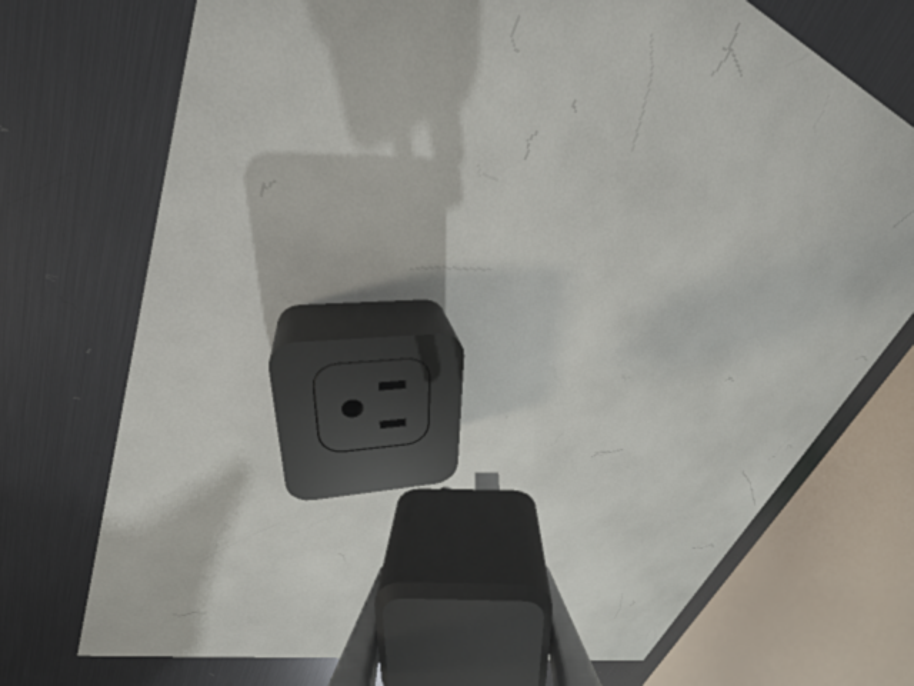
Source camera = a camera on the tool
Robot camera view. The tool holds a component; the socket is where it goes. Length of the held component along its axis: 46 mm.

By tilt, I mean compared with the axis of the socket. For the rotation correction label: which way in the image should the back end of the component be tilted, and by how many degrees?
Right, 14°
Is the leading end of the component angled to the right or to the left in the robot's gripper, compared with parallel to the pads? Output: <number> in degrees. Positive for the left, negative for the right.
-1
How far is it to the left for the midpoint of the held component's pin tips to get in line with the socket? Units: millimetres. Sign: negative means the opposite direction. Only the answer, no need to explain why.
+19
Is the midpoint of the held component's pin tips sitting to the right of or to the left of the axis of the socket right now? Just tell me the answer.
right
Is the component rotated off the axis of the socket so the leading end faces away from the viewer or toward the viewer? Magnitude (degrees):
8° away
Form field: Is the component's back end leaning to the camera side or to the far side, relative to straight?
The back end leans 8° to the camera side.
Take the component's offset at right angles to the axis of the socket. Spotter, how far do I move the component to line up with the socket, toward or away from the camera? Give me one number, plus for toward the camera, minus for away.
+23 mm
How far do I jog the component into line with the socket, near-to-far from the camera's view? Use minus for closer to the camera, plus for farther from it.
-23 mm
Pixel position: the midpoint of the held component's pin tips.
[467, 492]
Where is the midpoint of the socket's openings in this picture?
[374, 406]
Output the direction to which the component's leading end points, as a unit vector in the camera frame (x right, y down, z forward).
[0.02, -0.36, 0.93]
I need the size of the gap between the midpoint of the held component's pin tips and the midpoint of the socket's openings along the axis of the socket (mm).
18
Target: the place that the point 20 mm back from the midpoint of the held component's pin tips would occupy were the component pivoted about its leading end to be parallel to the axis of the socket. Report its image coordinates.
[488, 551]
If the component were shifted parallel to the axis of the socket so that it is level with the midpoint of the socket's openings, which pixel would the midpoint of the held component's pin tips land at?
[452, 450]
